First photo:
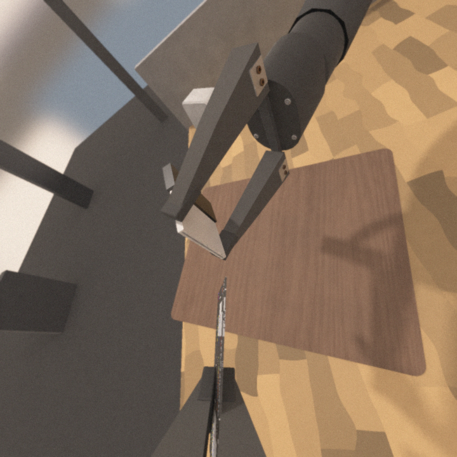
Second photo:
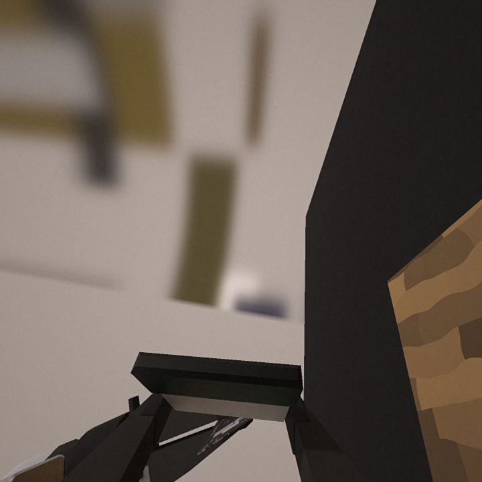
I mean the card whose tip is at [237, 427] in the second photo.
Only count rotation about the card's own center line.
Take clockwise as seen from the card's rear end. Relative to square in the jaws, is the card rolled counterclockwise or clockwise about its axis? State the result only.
clockwise
